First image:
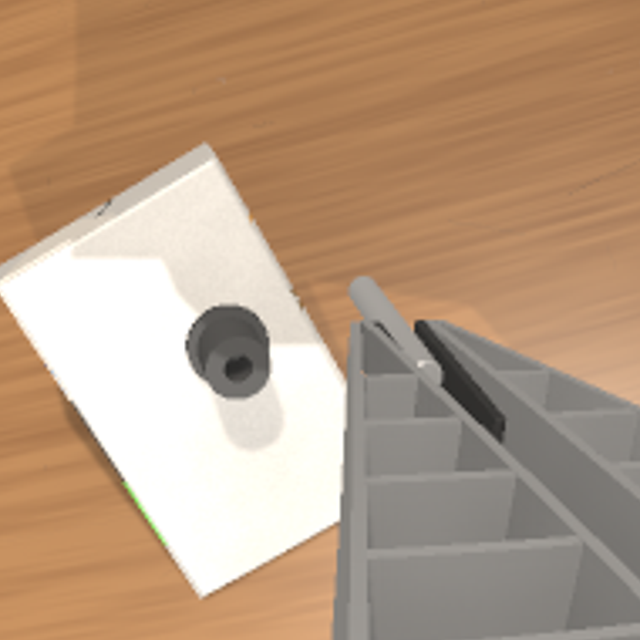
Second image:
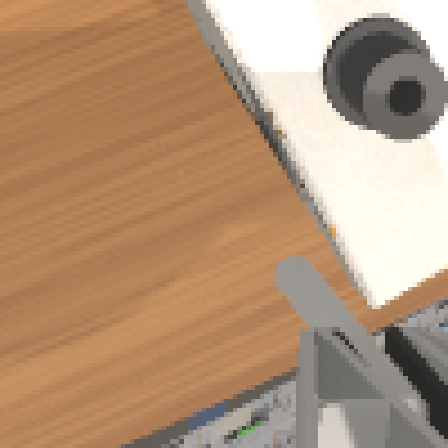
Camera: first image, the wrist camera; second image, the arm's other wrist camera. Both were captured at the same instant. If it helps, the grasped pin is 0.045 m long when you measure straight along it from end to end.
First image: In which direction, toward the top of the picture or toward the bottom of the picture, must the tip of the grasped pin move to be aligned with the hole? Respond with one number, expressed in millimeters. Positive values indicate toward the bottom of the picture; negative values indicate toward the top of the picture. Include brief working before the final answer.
Tip at (362, 289), hole at (238, 368)
Gap along the axis ≈ 15.7 mm
Pushed straight in, it lands at (341, 266)
Its miss has a component of 101.5 px toward the top of the picture
Scale that way ≈ 5.01 px/mm
Offset = 101.5 / 5.01 = 20.3 mm
Final answer: +20.3
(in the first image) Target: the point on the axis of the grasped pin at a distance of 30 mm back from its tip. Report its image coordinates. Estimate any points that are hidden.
(402, 344)
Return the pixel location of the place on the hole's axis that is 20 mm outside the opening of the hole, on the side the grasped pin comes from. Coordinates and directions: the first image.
(256, 407)
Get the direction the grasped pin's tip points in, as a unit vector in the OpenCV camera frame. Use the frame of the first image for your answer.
[0.05, -0.22, 0.97]
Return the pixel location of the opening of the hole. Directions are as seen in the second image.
(405, 96)
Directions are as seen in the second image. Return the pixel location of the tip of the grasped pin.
(293, 273)
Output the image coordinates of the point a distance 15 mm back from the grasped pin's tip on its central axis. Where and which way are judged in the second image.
(326, 315)
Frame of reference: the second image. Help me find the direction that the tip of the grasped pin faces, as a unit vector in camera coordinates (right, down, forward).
[-0.05, -0.30, 0.95]
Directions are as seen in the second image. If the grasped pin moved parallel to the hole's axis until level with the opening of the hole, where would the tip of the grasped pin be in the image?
(266, 234)
